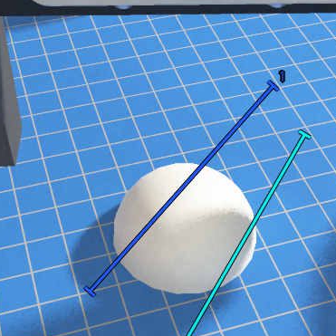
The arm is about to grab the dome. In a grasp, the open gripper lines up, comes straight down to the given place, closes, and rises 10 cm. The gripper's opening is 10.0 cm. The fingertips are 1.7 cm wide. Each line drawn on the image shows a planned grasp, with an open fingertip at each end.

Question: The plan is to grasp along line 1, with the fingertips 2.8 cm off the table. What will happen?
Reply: The fingers miss it, and close on air.
